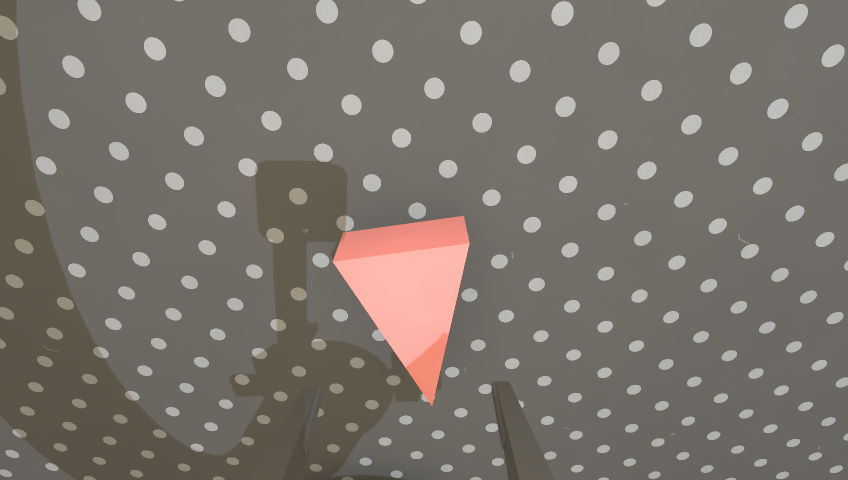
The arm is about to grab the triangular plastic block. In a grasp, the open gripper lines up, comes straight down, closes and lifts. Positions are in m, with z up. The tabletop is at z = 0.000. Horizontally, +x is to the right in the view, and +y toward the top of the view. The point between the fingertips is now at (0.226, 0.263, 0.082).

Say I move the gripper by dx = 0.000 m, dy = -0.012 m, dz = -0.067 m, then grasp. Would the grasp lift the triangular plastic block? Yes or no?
Yes
